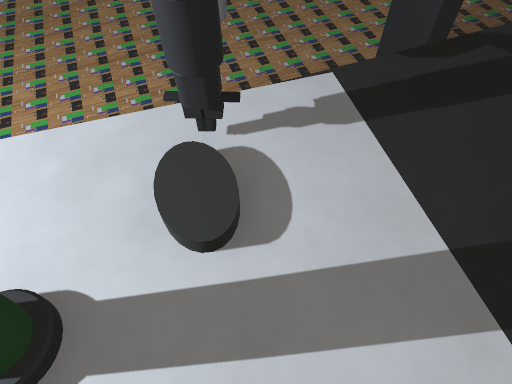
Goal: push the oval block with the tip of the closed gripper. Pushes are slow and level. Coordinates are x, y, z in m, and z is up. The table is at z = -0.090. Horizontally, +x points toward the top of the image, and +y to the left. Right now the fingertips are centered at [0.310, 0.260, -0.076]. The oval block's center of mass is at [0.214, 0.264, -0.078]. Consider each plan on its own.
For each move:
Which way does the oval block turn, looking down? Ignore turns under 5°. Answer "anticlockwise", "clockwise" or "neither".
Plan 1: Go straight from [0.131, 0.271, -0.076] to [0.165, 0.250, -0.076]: anticlockwise
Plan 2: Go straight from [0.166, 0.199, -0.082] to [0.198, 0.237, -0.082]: neither
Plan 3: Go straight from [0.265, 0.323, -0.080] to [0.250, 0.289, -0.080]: clockwise
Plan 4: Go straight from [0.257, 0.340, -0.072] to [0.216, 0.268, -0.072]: neither
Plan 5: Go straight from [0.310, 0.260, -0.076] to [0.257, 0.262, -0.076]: neither
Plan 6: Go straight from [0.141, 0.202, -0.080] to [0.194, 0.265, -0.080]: clockwise
